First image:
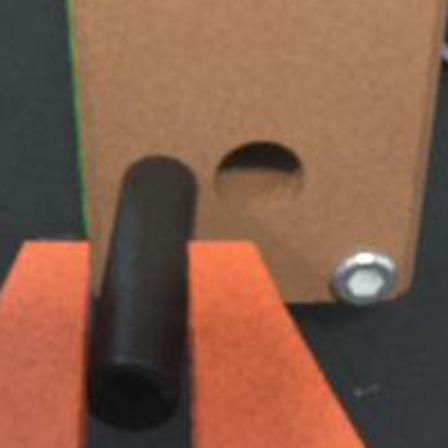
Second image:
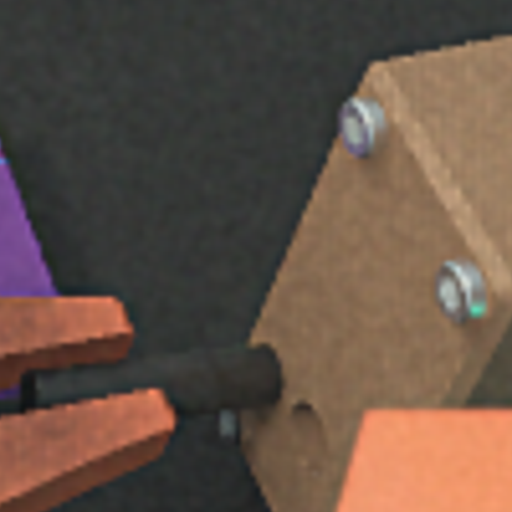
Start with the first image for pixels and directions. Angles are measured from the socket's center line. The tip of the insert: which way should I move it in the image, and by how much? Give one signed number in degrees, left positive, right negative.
5°
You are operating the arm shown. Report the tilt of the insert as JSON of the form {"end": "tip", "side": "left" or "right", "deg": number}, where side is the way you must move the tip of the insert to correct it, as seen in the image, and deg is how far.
{"end": "tip", "side": "left", "deg": 5}
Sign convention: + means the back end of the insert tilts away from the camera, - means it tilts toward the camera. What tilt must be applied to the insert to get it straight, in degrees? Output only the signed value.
+3
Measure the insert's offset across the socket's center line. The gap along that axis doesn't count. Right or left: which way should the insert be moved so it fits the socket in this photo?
right
